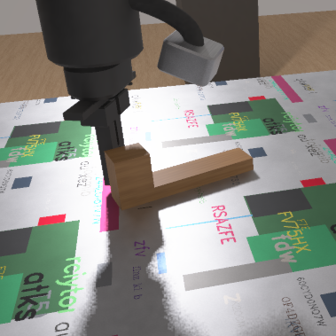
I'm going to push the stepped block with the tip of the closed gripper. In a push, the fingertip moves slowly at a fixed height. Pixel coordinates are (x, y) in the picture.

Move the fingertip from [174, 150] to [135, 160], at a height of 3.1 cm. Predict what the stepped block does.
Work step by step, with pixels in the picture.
In the picture, it goes mostly left.
The center of mass is at [164, 173]. Projected to the push's height, it's at [162, 154].
The push's line passes through the center of mass.
Pushing left, through the center of mass, slides it with almost no turn.
Answer: It slides along with almost no turn.
